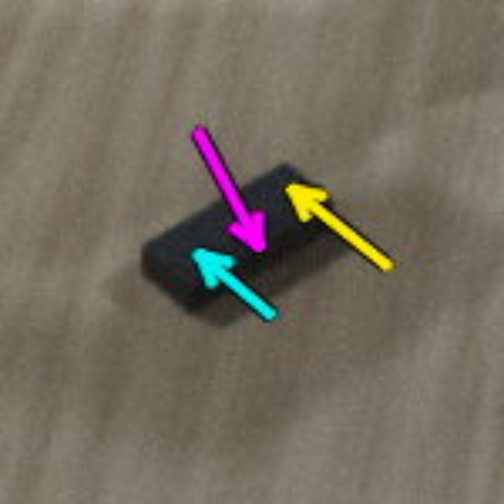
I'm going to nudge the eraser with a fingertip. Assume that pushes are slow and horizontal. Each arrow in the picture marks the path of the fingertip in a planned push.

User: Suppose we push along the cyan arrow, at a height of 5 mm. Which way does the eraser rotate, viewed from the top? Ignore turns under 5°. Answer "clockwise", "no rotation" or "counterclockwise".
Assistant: clockwise
